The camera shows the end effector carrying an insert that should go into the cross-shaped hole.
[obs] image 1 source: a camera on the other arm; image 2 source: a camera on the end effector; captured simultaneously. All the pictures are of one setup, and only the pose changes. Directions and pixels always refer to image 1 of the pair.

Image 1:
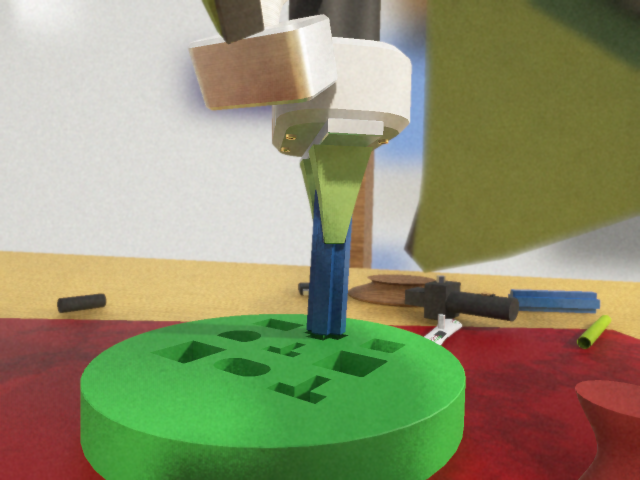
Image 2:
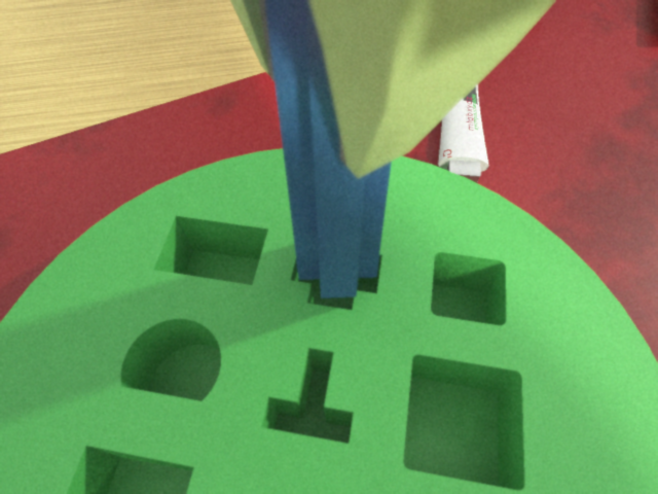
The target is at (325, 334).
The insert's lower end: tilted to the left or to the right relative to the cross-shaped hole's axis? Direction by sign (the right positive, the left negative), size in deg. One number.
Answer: -2
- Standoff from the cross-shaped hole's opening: 0.9 mm

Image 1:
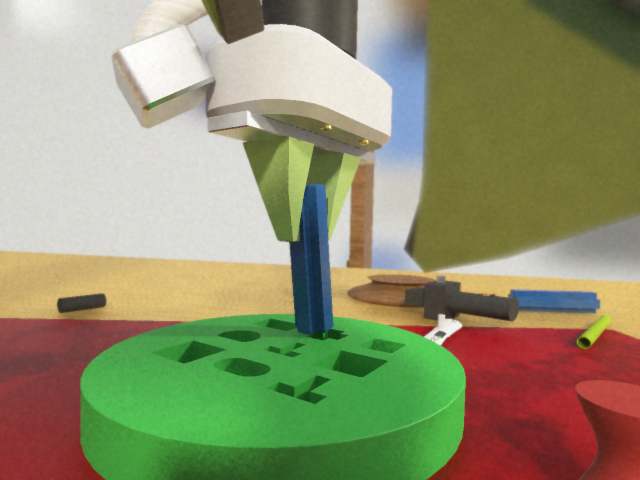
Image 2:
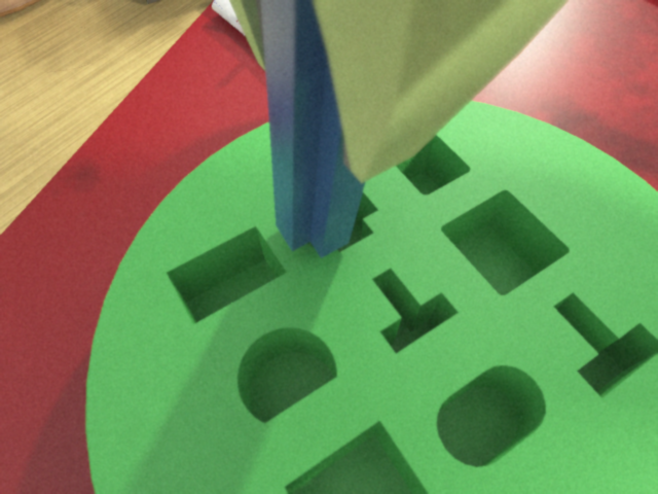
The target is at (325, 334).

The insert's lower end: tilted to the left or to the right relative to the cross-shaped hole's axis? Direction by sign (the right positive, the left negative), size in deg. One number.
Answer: 5
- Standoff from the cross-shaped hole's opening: 2.3 mm

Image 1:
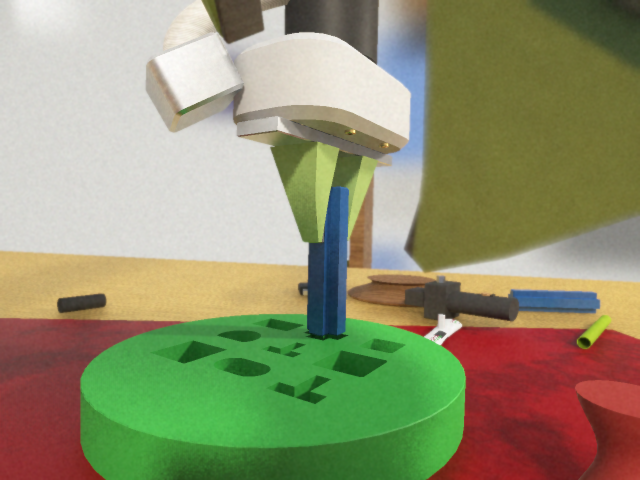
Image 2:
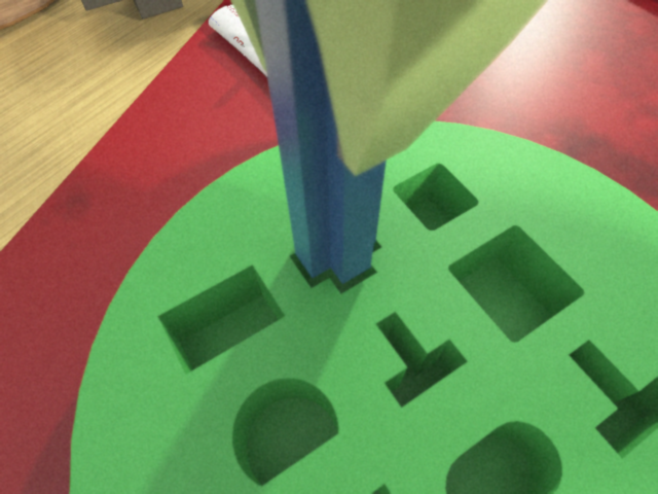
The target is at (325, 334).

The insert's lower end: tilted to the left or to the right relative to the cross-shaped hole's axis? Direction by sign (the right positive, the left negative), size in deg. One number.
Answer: 0
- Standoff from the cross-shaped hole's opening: 1.2 mm

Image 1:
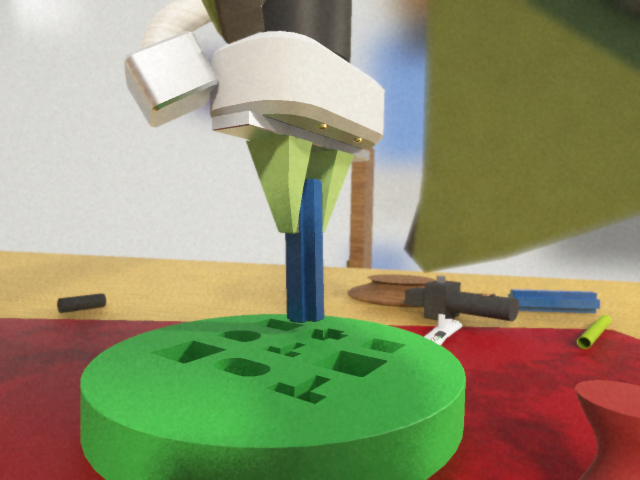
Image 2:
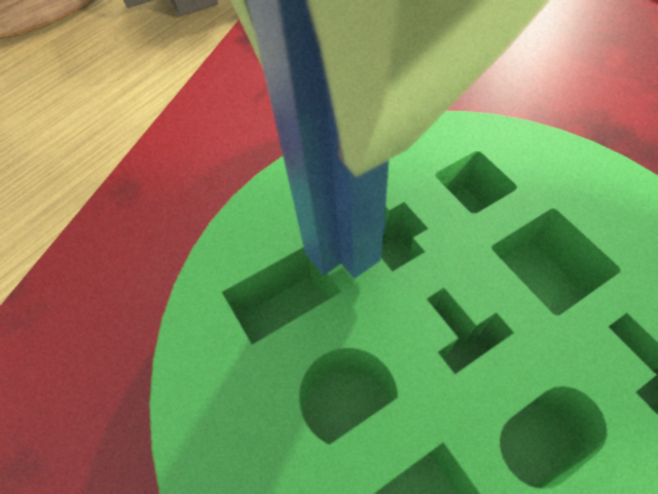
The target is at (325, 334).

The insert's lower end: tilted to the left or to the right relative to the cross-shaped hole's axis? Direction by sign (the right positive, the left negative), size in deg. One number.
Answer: 2
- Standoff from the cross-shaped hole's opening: 5.5 mm
